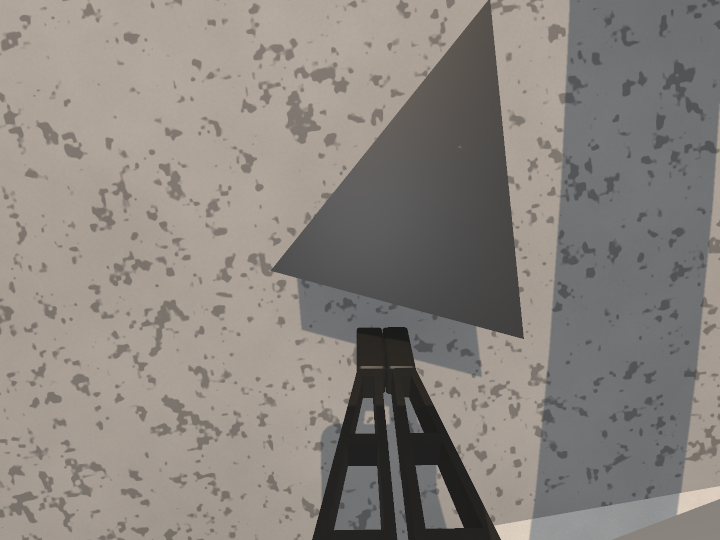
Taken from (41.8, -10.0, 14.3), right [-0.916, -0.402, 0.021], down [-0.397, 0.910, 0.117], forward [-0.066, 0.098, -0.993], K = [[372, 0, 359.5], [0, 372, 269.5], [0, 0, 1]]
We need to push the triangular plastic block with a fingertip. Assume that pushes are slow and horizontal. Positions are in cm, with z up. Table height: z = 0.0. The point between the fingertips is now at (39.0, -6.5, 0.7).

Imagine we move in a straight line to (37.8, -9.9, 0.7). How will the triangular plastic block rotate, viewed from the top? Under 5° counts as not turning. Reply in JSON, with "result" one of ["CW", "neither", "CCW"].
{"result": "CCW"}

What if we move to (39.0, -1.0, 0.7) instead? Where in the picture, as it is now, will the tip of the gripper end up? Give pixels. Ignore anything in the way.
(324, 464)

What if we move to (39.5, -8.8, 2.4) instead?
(402, 286)

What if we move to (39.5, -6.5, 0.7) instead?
(370, 335)
